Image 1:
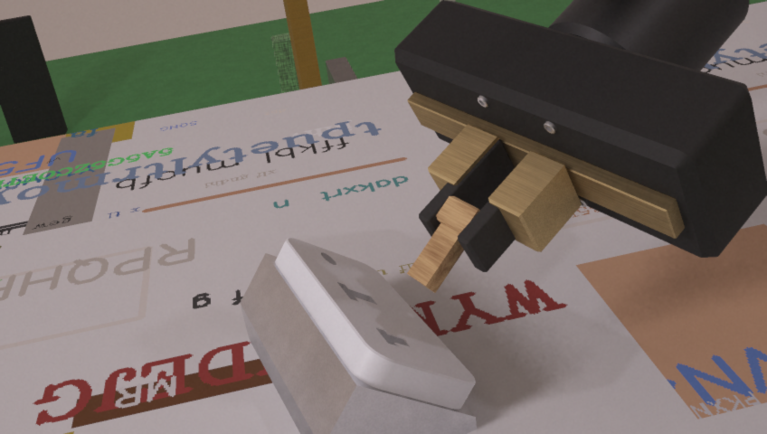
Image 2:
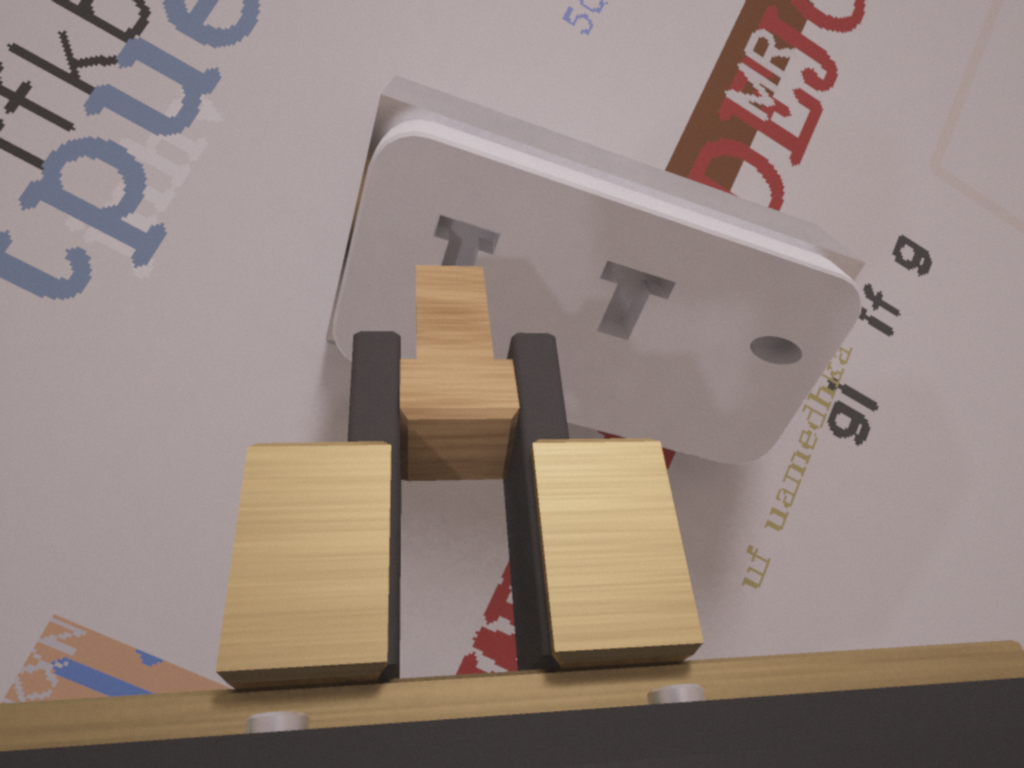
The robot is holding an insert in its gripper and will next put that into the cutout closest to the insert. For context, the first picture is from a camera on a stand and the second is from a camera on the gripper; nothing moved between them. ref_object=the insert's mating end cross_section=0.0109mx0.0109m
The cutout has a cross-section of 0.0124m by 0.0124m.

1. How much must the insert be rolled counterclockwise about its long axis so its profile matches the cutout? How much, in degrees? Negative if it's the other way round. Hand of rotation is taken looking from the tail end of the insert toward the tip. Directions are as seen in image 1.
-14
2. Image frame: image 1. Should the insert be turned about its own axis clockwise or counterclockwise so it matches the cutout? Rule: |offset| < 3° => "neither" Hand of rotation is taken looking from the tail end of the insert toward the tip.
clockwise
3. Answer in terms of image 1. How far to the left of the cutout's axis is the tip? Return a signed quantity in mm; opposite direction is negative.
0.1
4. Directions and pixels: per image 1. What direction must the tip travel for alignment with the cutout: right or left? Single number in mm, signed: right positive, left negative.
0.1
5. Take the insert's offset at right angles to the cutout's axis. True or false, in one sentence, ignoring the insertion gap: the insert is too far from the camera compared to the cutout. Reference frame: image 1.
False, it is not too far from the camera.
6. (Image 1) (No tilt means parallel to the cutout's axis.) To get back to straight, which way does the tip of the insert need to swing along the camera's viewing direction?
Away from the camera
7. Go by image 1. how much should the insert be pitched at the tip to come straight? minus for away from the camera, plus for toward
-14°
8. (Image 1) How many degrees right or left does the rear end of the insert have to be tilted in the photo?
5° left.
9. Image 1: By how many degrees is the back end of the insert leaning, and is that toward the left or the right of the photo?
5°, toward the right.
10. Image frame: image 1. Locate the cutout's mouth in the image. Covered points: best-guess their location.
[394, 338]
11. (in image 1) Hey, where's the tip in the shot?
[423, 285]
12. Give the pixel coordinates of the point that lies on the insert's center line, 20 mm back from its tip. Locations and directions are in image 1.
[453, 240]
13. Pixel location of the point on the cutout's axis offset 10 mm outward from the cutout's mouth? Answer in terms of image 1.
[406, 316]
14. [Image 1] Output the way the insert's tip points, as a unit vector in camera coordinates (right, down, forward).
[-0.56, 0.82, -0.07]
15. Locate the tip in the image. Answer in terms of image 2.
[448, 292]
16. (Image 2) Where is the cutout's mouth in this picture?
[461, 253]
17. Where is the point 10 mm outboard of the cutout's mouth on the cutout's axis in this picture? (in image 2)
[460, 272]
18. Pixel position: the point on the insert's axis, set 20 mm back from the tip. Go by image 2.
[453, 376]
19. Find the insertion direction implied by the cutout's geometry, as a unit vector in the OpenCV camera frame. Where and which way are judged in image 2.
[-0.04, -0.52, 0.85]
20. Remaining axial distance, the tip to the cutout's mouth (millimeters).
24.5 mm
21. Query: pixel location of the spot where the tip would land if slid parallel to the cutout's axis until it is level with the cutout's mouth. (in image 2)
[453, 242]
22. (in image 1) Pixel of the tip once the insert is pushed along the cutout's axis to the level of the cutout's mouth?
[393, 340]
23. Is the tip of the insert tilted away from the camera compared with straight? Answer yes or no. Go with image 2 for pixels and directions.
no
